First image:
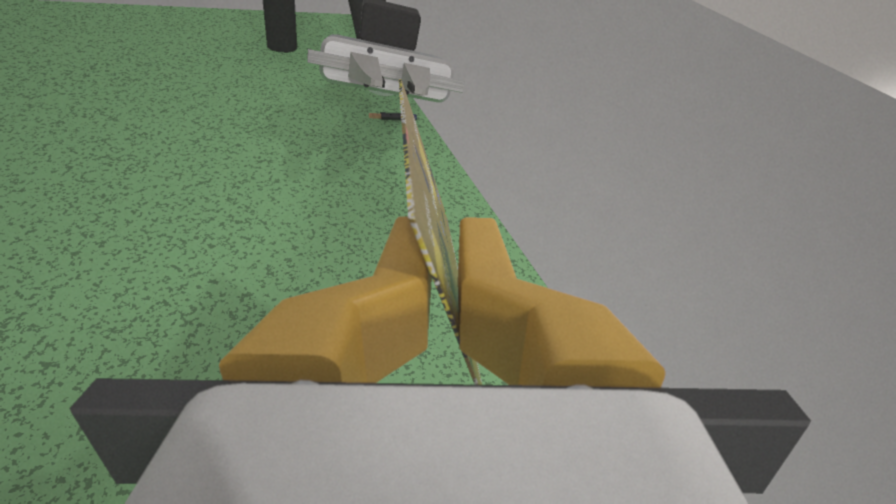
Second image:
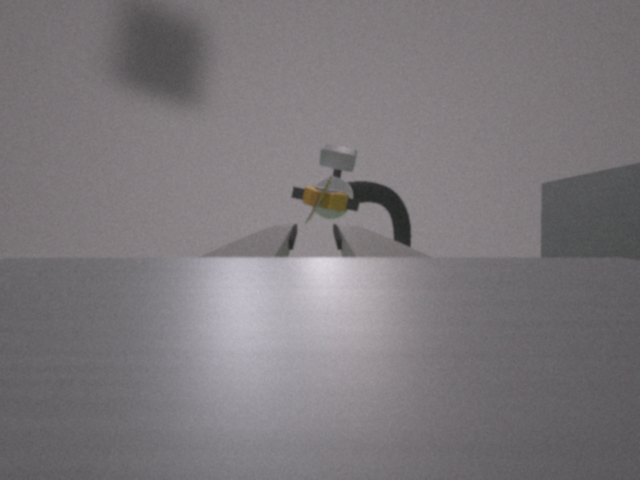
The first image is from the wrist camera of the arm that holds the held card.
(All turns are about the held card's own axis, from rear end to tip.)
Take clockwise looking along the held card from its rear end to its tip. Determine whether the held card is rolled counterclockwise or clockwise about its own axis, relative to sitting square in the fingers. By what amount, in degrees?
Counterclockwise, 17°
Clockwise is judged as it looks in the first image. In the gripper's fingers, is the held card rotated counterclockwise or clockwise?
Counterclockwise
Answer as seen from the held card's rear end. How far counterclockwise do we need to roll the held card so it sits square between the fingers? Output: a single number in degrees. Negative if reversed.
-17
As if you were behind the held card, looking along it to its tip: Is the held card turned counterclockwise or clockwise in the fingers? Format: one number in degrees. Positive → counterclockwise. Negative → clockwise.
+17
